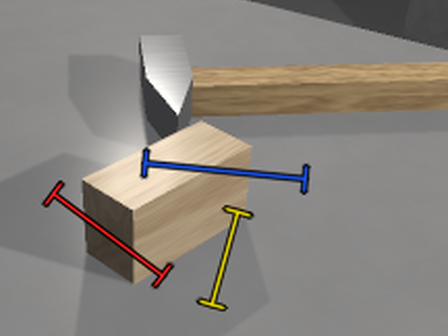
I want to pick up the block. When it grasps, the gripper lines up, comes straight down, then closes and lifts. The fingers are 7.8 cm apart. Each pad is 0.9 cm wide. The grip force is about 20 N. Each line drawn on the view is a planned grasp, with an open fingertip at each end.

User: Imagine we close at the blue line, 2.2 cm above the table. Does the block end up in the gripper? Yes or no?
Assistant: No
